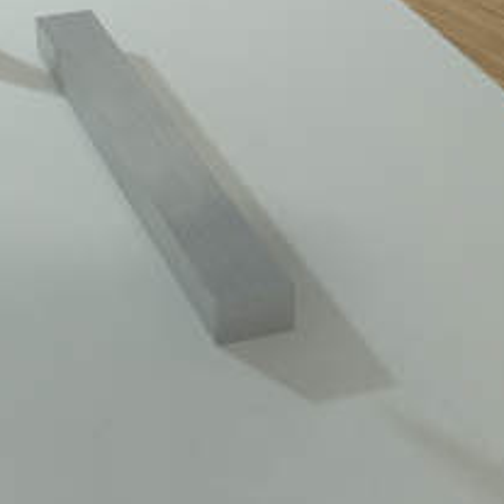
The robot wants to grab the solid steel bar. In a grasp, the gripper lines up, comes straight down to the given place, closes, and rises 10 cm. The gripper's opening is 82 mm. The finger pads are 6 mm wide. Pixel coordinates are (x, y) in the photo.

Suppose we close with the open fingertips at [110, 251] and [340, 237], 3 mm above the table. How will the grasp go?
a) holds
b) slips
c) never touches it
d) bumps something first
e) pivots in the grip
e
